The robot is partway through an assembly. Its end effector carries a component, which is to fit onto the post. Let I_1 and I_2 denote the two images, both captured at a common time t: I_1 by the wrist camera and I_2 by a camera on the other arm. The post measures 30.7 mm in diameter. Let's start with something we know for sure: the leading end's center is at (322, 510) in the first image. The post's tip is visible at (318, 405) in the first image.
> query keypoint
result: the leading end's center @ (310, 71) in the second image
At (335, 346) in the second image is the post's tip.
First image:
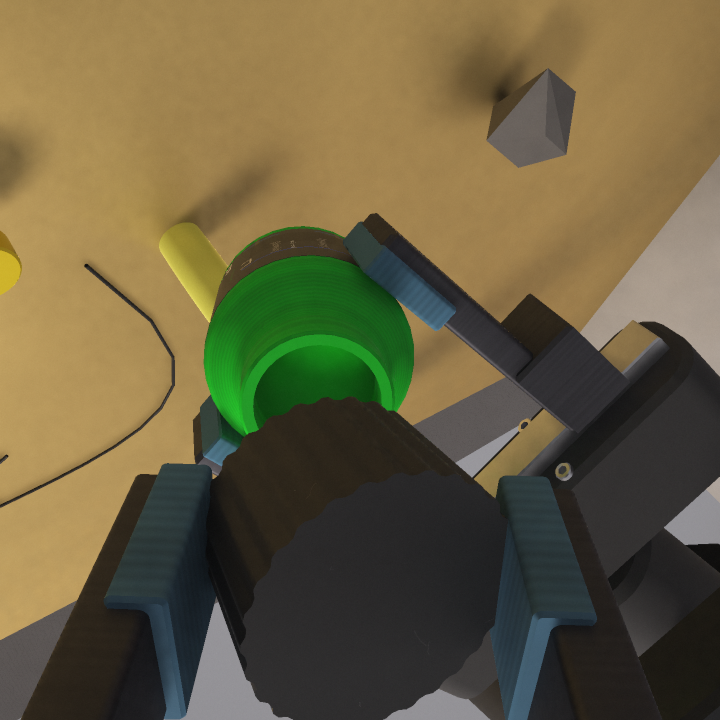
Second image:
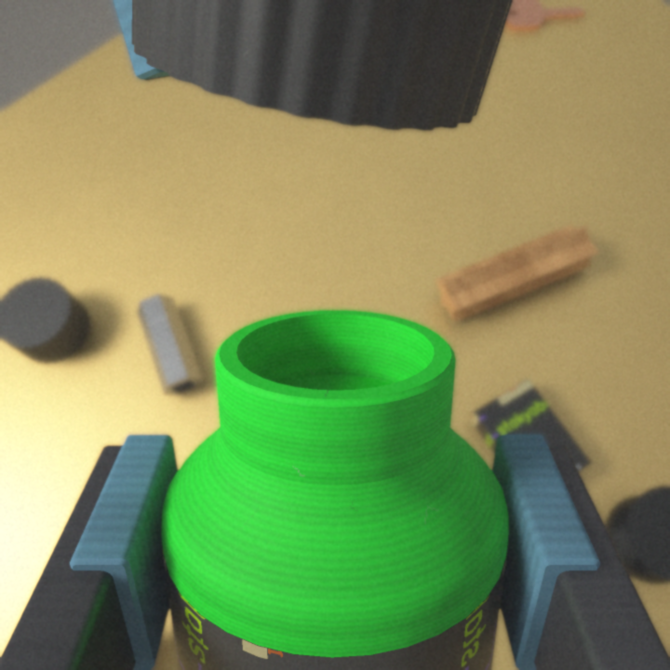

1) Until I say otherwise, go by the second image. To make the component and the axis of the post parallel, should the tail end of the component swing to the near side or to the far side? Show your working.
If it were straight, the component would be seen about 92° from end-on
It's seen about 79° from end-on
Its tail end leans 92 - 79 = 13° to the near side, so its leading end points to the far side
Final answer: Far side
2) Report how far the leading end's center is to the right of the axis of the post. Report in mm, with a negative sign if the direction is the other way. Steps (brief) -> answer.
Leading end at (310, 71), post at (335, 346)
Gap along the axis ≈ 32.6 mm
Pushed straight on, it lands at (313, 347)
Its miss has a component of 21.5 px left
Scale that way ≈ 7.78 px/mm
Offset = 21.5 / 7.78 = 2.8 mm
Final answer: -2.8
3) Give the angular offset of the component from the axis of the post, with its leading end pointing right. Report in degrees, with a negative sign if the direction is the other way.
-11
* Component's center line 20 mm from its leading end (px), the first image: (380, 593)
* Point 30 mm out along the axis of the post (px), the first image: (331, 487)
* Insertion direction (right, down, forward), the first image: [-0.13, -0.36, 0.92]
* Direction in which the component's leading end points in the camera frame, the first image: [-0.41, -0.33, 0.85]
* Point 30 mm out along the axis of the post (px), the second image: (336, 96)
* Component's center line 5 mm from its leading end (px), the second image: (319, 21)
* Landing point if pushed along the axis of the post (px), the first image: (310, 416)
